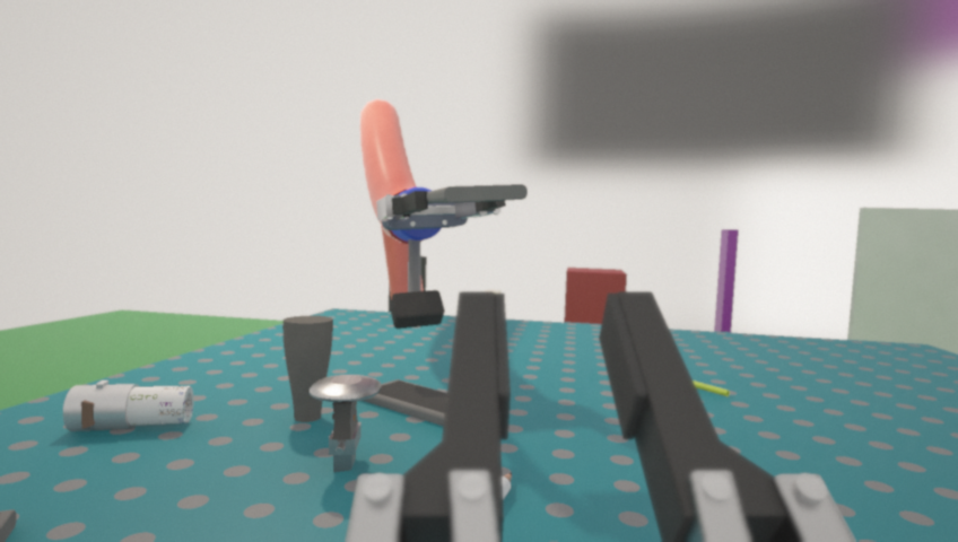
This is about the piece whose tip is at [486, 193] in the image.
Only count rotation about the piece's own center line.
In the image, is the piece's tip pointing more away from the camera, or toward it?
Toward
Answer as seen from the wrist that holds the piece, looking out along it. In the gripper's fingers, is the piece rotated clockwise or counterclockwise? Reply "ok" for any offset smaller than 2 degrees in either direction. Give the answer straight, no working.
ok
